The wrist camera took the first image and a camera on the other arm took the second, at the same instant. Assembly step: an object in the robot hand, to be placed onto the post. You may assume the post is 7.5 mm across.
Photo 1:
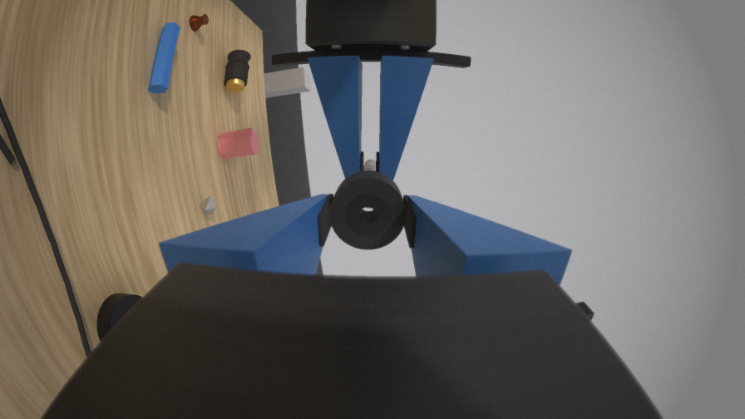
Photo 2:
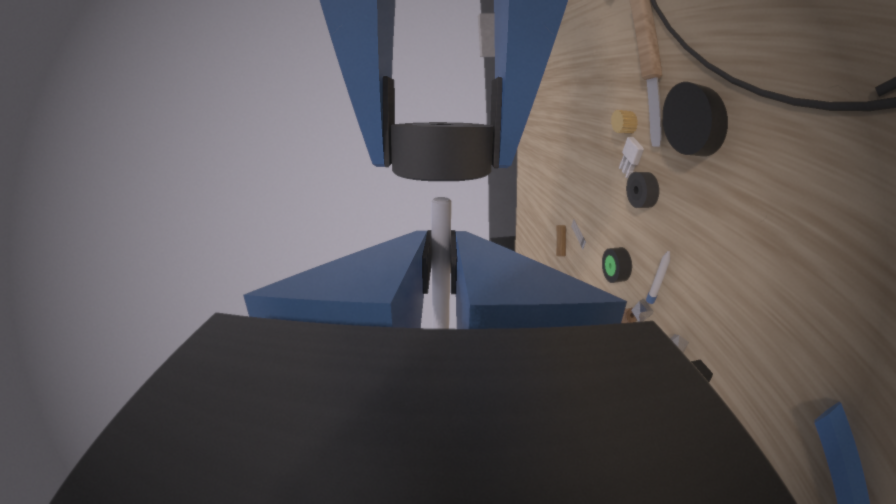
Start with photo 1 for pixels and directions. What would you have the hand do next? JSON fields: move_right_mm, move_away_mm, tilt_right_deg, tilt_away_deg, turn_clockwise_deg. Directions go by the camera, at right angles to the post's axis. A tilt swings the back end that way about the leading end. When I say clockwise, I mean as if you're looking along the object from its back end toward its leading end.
{"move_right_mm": 0.3, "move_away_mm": 2.8, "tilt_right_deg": 0, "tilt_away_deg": 0, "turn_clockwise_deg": 0}
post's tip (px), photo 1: [368, 202]
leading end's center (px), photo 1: [368, 203]
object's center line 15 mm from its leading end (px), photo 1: [367, 214]
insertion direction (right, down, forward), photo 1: [0.01, -0.34, 0.94]
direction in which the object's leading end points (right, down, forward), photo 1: [0.01, -0.34, 0.94]
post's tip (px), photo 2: [441, 199]
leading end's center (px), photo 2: [441, 171]
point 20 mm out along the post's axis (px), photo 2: [441, 144]
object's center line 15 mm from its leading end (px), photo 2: [442, 128]
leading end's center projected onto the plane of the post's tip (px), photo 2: [441, 201]
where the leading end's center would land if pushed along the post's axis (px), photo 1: [368, 197]
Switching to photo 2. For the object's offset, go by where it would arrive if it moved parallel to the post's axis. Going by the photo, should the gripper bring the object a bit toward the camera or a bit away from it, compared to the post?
A bit away from the camera, 2.8 mm.
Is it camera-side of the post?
Yes.
